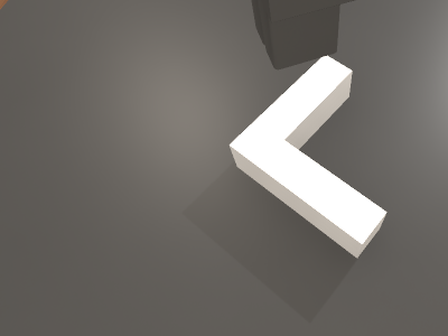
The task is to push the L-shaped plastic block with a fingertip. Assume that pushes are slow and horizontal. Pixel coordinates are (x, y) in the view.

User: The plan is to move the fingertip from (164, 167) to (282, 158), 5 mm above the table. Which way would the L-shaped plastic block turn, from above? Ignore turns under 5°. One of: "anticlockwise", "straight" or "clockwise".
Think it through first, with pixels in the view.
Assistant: In the view, it goes mostly right.
The center of mass is at (305, 151). Projected to the push's height, it's at (305, 157).
The push's line passes through the center of mass.
Pushing right, through the center of mass, slides it with almost no turn.
Answer: straight
